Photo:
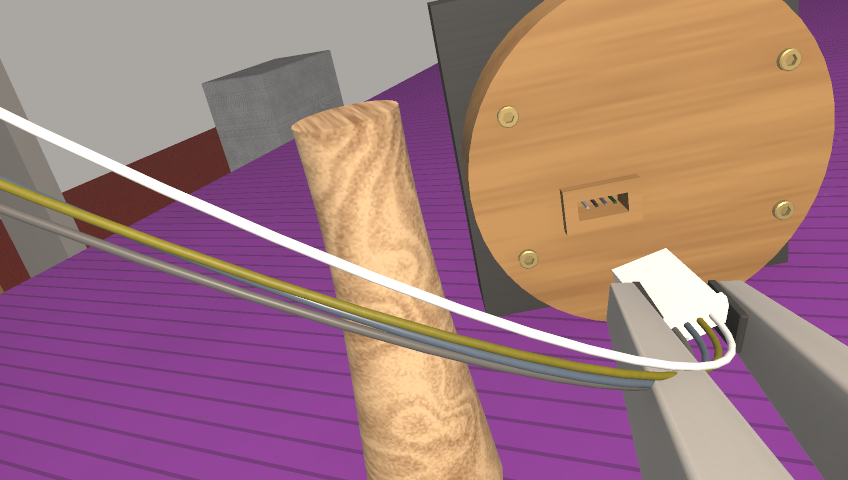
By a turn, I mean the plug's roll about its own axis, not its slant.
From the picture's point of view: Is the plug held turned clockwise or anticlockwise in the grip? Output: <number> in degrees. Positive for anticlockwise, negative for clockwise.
21

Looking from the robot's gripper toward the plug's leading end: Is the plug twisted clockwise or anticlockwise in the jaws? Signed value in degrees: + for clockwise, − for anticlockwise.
-21

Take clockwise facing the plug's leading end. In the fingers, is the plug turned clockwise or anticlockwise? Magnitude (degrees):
21° clockwise
